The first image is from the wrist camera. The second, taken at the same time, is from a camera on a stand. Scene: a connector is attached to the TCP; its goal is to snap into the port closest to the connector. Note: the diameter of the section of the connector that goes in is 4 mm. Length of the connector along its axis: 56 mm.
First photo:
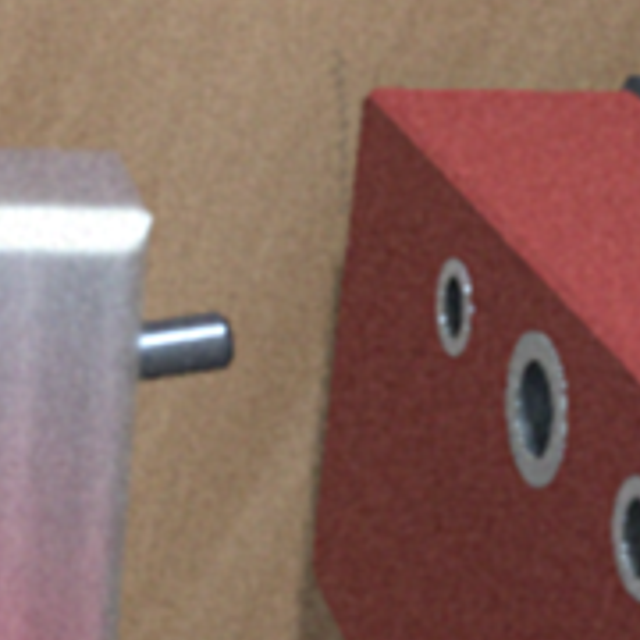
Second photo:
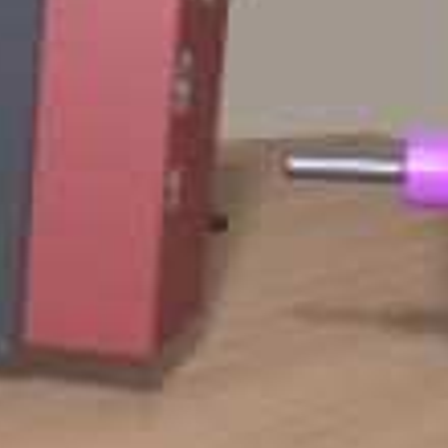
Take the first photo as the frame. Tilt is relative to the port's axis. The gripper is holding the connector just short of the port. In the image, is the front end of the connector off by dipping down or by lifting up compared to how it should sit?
up

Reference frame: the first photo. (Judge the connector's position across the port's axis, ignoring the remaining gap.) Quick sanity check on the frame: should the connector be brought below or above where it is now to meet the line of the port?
Above

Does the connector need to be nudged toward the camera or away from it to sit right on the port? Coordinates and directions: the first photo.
Away from it
